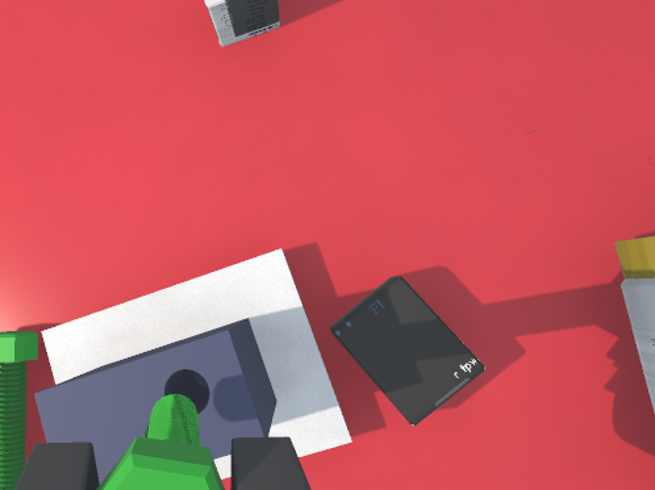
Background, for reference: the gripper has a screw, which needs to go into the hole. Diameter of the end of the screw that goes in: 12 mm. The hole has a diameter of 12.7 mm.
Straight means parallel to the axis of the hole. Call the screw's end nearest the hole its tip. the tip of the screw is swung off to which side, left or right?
left

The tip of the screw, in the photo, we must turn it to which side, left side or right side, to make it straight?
right

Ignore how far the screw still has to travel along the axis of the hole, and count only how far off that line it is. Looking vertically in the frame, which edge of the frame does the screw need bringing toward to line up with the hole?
The top edge

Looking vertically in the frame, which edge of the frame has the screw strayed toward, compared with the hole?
The bottom edge

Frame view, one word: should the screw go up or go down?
up
